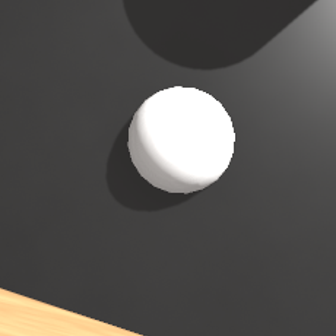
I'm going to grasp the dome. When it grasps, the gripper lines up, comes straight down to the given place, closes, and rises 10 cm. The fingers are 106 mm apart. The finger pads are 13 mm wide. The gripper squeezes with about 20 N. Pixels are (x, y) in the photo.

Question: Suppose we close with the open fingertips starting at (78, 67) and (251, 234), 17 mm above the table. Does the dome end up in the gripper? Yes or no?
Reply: No
